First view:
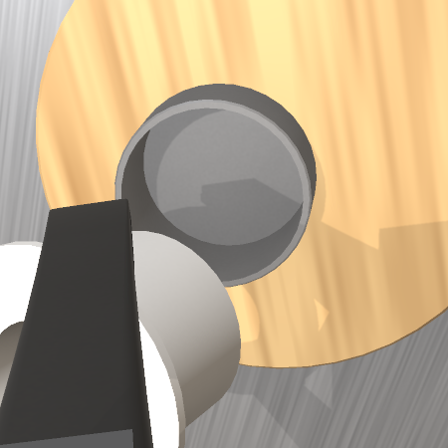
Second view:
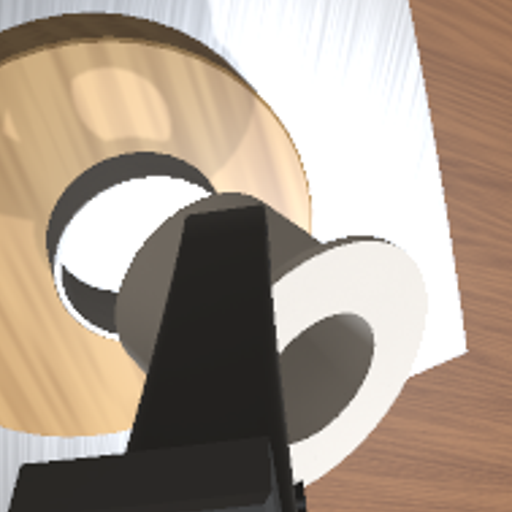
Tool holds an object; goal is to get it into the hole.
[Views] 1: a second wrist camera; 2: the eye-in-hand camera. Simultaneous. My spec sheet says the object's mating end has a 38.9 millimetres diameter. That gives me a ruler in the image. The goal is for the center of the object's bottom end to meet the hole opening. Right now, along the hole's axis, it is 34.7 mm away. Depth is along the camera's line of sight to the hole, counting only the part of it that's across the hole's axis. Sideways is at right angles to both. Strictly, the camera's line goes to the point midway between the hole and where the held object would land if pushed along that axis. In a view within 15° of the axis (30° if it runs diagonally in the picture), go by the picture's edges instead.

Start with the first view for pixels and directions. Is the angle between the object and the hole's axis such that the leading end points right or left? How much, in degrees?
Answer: 19.9 deg right

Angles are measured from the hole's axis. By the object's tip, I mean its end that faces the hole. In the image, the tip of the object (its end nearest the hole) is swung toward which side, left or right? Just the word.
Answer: right

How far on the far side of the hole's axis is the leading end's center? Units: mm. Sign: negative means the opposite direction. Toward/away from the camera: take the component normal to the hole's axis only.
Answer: 14.6

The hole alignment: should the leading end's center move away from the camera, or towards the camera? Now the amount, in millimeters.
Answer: 14.6 mm towards
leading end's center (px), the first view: (152, 326)
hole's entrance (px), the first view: (209, 199)
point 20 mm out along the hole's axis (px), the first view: (192, 234)
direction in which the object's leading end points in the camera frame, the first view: [0.59, -0.36, 0.73]
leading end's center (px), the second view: (203, 285)
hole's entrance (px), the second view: (148, 263)
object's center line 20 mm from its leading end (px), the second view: (268, 340)
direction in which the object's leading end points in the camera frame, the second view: [-0.59, -0.52, 0.62]
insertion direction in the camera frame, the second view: [-0.28, -0.56, 0.78]
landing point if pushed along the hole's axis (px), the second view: (164, 205)
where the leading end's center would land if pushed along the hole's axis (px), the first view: (187, 255)
